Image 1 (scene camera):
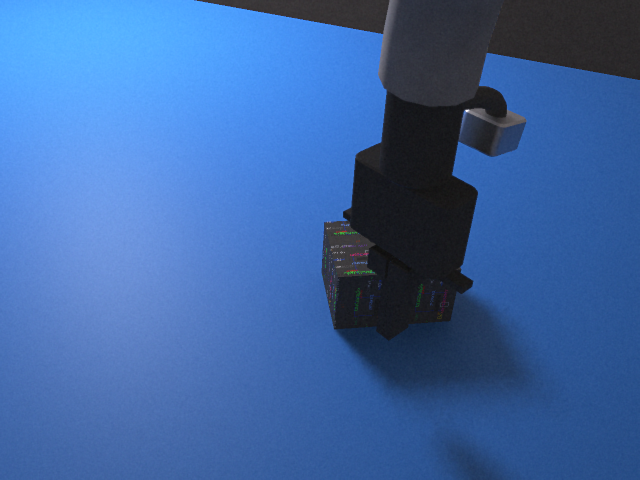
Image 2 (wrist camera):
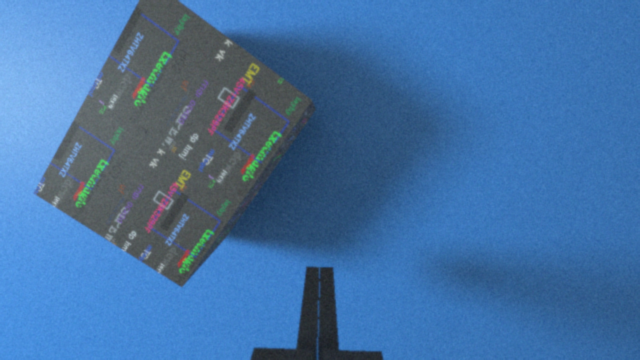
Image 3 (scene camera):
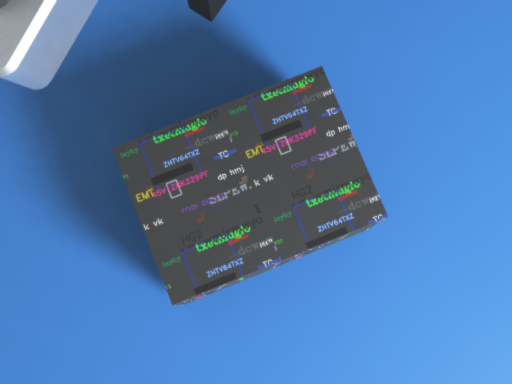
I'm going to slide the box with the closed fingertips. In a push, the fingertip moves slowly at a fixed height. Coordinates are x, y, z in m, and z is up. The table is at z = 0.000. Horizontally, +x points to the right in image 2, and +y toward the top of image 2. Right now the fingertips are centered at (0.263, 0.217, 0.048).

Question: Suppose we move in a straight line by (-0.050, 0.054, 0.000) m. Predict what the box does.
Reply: It slides along with almost no turn.

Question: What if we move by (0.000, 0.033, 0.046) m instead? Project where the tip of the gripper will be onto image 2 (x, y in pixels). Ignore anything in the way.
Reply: (317, 270)

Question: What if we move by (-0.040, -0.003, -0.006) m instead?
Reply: (239, 285)
